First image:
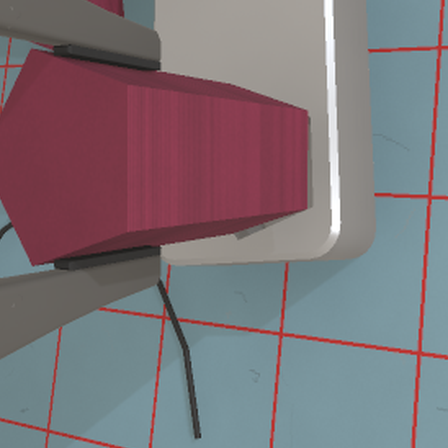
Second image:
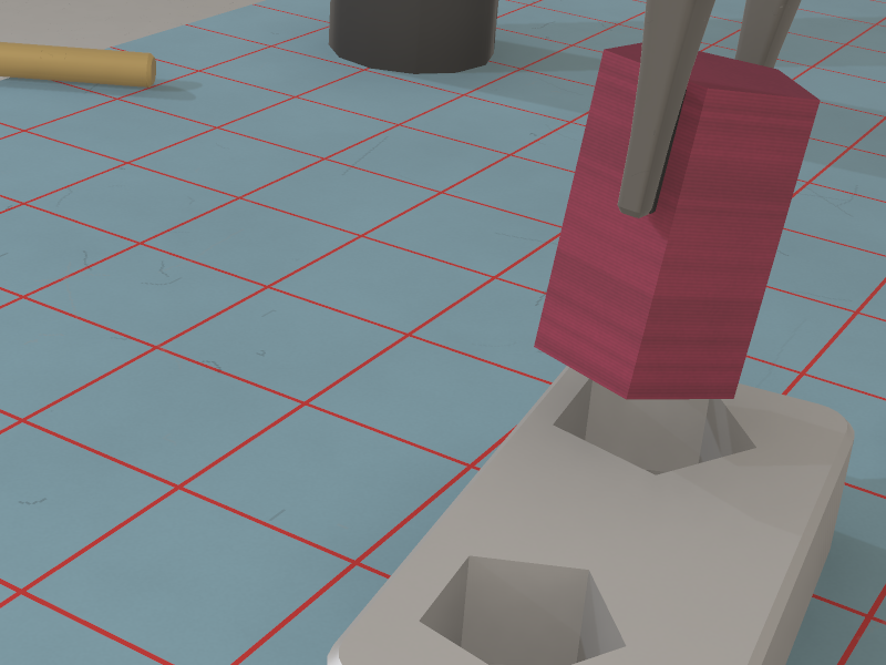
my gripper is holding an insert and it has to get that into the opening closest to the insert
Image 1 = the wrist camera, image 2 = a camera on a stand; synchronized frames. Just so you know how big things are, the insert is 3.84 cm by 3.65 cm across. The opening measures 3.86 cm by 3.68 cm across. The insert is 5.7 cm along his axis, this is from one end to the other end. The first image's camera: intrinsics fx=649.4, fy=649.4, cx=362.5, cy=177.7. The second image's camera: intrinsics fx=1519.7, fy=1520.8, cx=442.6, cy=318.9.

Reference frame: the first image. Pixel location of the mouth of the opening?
(257, 167)

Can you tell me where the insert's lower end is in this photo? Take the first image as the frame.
(251, 159)

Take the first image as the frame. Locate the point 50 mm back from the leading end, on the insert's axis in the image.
(91, 158)

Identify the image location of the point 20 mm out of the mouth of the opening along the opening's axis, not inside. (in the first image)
(214, 156)

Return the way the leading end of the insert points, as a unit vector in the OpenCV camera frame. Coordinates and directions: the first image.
[0.43, -0.02, 0.90]

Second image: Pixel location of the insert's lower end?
(635, 361)

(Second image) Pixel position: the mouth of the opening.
(653, 419)

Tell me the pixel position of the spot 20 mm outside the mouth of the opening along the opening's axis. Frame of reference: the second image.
(667, 327)

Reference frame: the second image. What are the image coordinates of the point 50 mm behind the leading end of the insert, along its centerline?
(701, 108)

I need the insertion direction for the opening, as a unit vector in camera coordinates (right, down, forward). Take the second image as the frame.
[-0.07, 0.89, 0.44]

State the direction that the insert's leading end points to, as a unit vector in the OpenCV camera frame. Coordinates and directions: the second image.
[-0.19, 0.92, 0.35]

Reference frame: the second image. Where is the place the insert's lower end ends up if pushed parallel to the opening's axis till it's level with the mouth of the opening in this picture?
(628, 412)

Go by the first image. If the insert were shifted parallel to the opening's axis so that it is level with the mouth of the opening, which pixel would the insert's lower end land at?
(273, 165)

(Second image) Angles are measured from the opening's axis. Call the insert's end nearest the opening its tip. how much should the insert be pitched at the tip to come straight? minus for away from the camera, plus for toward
-7°

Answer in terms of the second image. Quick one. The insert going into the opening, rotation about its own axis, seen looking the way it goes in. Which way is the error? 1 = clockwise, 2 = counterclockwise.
1

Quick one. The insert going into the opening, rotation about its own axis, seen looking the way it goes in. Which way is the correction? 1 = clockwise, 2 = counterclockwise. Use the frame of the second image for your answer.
2

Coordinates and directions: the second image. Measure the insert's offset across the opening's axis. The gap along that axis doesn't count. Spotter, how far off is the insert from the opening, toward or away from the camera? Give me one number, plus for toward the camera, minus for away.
-1.2 mm

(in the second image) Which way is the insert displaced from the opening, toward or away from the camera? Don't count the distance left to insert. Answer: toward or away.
away

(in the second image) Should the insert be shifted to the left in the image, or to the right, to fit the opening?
It should be shifted to the right.

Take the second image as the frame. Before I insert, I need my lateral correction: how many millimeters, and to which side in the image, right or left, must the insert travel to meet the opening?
5.0 mm, right

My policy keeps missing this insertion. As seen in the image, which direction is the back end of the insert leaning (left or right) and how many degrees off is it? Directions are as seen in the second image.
Right, 6 degrees

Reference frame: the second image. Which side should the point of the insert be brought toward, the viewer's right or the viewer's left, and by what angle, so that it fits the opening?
The viewer's right, 6°
